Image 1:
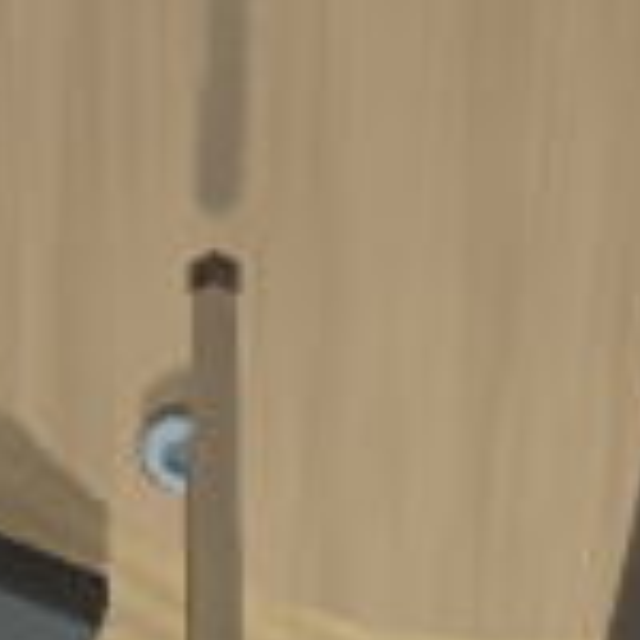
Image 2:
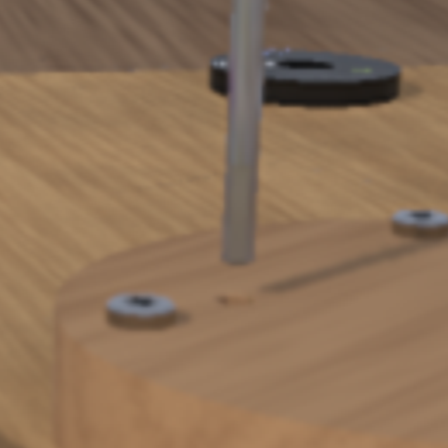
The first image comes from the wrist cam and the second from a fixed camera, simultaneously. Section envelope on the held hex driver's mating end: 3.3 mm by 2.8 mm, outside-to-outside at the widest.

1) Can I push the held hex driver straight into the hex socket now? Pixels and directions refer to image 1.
Yes. It's lined up and straight, so guide it straight in.
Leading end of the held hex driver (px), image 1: (213, 303)
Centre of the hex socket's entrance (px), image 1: (213, 277)
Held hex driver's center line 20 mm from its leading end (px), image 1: (213, 455)
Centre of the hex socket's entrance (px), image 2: (236, 299)
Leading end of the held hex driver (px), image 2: (237, 262)
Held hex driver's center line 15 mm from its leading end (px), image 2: (244, 111)
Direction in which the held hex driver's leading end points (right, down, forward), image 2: [-0.03, 0.95, 0.30]
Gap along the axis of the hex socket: 3.8 mm
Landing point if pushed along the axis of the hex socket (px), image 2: (235, 300)
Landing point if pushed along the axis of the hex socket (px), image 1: (213, 278)
